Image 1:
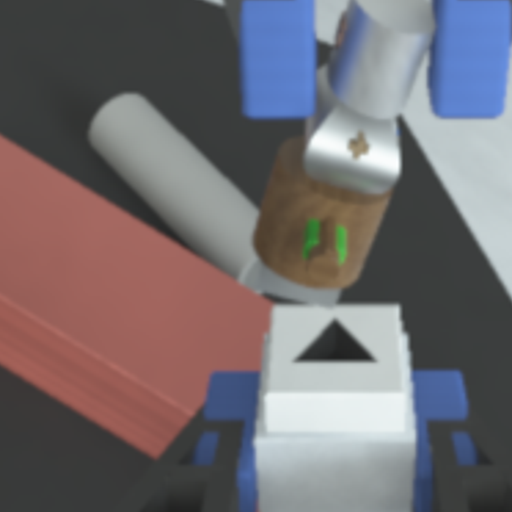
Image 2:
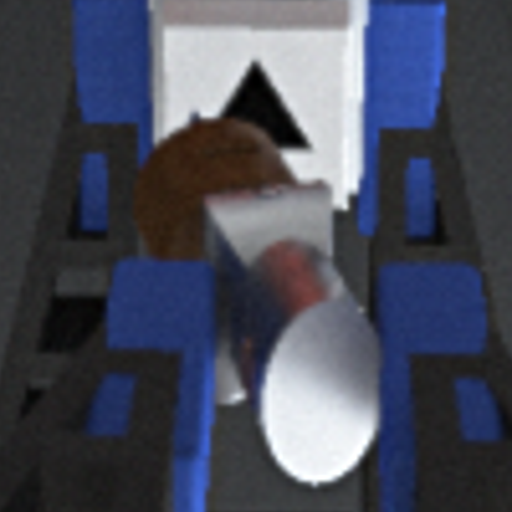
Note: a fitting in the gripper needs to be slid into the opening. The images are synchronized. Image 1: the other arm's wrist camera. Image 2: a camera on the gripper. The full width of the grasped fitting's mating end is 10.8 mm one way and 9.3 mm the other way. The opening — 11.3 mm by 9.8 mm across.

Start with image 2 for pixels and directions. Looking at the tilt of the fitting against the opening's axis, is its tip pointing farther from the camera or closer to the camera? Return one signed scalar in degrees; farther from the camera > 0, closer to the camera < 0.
2
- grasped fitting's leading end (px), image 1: [294, 286]
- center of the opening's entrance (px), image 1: [335, 346]
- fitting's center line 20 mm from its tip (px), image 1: [341, 155]
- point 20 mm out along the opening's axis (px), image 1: [335, 220]
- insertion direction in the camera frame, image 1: [0.00, 0.79, 0.61]
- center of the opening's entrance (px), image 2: [255, 119]
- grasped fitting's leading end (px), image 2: [194, 166]
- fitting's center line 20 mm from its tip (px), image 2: [254, 271]
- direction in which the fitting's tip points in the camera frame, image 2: [-0.31, -0.48, 0.82]
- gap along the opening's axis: 10.0 mm
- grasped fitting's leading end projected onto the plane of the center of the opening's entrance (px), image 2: [200, 118]
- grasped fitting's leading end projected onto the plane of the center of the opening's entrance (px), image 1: [295, 346]
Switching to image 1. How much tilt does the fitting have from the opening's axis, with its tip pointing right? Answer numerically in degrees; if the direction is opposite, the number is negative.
-18
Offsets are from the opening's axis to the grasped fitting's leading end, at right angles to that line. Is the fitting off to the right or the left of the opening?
It's off to the left.
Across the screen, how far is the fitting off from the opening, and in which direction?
5.5 mm to the left
